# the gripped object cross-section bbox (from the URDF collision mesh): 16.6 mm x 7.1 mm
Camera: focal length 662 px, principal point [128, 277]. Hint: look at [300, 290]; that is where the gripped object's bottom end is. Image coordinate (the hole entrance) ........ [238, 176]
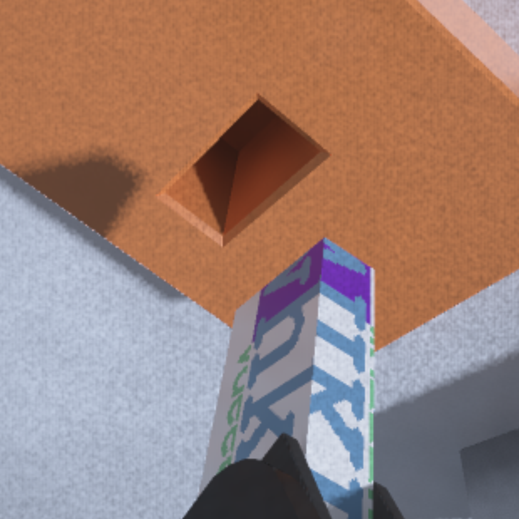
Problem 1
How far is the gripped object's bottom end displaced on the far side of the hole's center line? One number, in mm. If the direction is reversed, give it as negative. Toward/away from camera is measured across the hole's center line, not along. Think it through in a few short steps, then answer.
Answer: Tip at [300, 290], hole at [238, 176]
Gap along the axis ≈ 26.0 mm
Pushed straight in, it lands at [305, 175]
Its miss has a component of 6.1 px closer to the camera
Scale that way ≈ 5.72 px/mm
Offset = 6.1 / 5.72 = 1.1 mm
Answer: -1.1
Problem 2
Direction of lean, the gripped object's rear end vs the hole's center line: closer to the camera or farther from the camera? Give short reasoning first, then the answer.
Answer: Tip at [300, 290]
10 mm back along its center line: [293, 353]
If it were straight, that would be at [298, 350]
The difference has a component of 4.5 px farther from the camera
At about 6.38 px/mm, that's 4.5 / 6.38 = 0.7 mm
Its rear end leans asin(0.7 / 10) = 4° that way, so its tip points closer to the camera
Answer: Farther
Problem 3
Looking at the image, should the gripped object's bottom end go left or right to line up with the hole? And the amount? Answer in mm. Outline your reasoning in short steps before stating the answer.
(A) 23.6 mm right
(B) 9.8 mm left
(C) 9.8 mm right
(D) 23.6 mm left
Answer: Tip at [300, 290], hole at [238, 176]
Gap along the axis ≈ 26.0 mm
Pushed straight in, it lands at [305, 175]
Its miss has a component of 66.3 px right
Scale that way ≈ 6.75 px/mm
Offset = 66.3 / 6.75 = 9.8 mm
Answer: B
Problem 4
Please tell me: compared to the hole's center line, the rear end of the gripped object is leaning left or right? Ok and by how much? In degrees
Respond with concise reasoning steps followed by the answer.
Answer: Tip at [300, 290]
10 mm back along its center line: [293, 353]
If it were straight, that would be at [298, 350]
The difference has a component of 4.2 px left
At about 9.43 px/mm, that's 4.2 / 9.43 = 0.4 mm
Its rear end leans asin(0.4 / 10) = 2° that way, so its tip points right
Answer: 2 deg left
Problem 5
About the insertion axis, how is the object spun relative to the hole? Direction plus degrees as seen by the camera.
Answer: CCW 5°
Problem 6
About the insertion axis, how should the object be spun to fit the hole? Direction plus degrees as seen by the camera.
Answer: CW 5°
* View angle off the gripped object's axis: 45 deg
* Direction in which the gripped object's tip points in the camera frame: [0.26, -0.69, 0.68]
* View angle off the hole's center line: 32 deg
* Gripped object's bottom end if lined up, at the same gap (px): [218, 287]
